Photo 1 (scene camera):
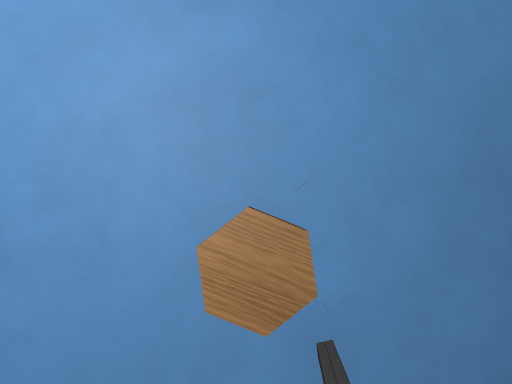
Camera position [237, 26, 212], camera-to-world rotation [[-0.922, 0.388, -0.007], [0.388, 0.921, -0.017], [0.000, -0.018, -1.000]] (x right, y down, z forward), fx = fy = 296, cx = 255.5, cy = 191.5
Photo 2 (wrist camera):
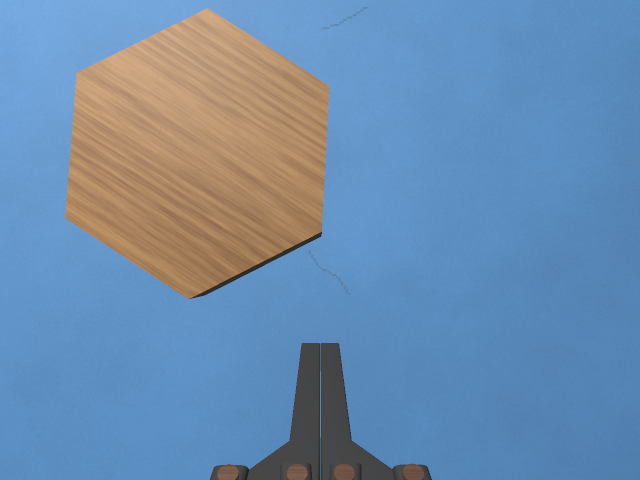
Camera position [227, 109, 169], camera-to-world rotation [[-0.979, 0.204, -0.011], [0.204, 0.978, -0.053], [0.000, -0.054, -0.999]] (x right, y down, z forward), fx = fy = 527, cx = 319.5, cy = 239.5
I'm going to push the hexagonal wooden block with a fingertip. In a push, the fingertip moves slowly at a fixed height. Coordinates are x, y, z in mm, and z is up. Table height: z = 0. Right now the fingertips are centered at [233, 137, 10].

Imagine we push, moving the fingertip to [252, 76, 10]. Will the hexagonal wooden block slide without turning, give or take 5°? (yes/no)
yes

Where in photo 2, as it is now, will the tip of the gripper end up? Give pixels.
[219, 178]

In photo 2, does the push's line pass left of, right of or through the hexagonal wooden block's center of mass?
Through it

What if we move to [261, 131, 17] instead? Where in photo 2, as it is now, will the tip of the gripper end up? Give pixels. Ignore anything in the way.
[220, 369]

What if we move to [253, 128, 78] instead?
[194, 408]

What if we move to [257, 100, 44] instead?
[189, 255]
